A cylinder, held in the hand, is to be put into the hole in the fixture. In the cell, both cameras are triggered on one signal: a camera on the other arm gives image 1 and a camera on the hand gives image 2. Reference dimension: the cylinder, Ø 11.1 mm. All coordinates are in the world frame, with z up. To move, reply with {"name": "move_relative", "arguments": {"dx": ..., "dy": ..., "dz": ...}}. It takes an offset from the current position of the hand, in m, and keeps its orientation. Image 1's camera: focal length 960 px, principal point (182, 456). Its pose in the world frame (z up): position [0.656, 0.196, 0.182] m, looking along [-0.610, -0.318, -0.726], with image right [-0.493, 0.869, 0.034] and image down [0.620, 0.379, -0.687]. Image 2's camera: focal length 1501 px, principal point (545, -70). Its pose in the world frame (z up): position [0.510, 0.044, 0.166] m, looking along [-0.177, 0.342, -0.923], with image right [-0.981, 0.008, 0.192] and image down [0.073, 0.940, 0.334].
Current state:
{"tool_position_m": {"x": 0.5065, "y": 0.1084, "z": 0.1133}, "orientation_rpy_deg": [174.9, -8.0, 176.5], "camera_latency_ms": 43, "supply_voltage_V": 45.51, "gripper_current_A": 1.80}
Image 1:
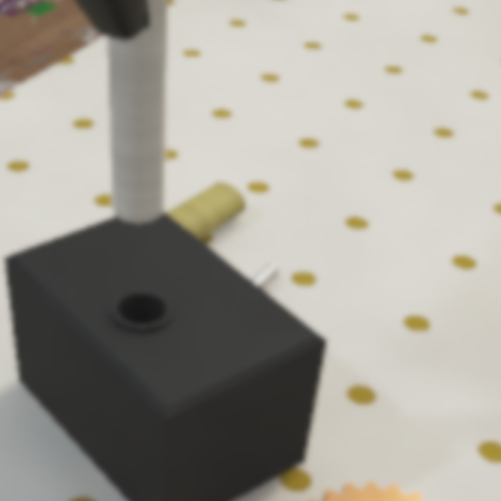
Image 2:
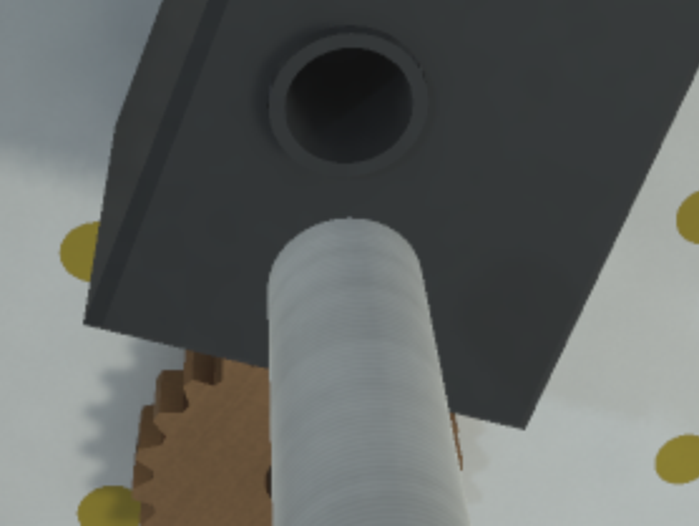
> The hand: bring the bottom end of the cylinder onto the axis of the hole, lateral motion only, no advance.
{"name": "move_relative", "arguments": {"dx": -0.0023, "dy": -0.0003, "dz": 0.0000}}
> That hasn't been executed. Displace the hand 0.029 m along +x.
{"name": "move_relative", "arguments": {"dx": 0.0290, "dy": 0.0000, "dz": 0.0000}}
